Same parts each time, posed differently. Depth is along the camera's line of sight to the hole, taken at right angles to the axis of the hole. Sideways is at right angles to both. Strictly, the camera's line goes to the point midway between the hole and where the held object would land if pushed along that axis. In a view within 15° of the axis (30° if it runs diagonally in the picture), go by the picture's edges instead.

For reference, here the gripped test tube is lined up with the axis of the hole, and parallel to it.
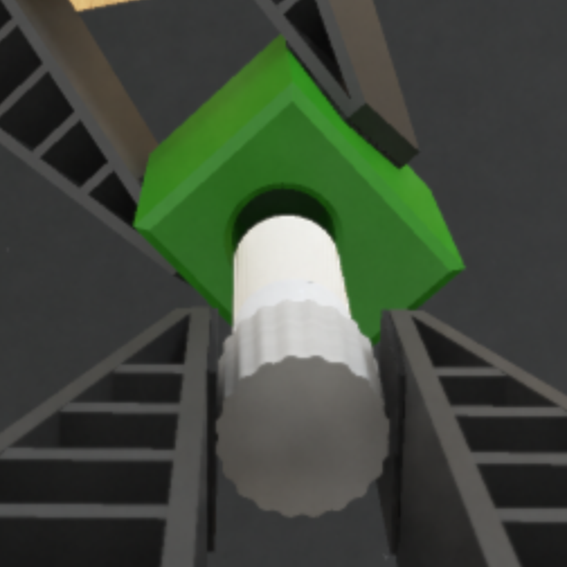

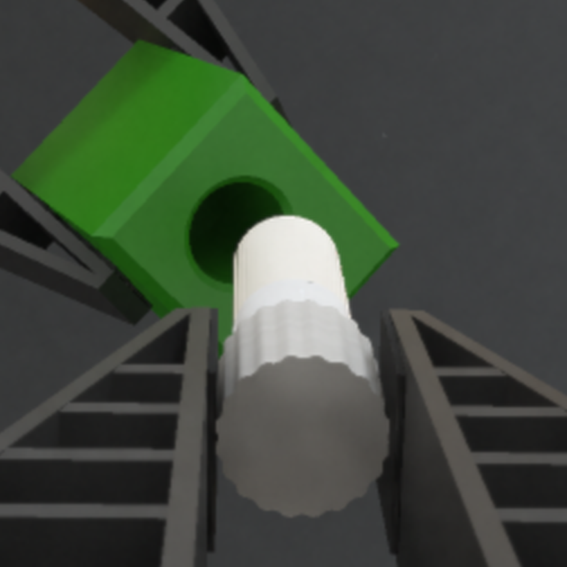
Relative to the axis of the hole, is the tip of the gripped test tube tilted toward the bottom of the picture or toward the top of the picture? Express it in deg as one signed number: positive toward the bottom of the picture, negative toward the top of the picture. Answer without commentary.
-14
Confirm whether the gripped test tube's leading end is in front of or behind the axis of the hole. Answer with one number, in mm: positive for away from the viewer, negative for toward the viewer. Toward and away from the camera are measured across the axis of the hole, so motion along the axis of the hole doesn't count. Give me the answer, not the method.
2.0
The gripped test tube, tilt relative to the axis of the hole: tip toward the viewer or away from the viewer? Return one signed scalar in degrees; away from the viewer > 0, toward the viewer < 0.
17
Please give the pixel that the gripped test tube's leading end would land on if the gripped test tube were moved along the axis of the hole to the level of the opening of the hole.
(252, 244)
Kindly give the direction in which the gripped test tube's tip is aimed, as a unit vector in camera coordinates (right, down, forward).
[0.00, -0.31, 0.95]
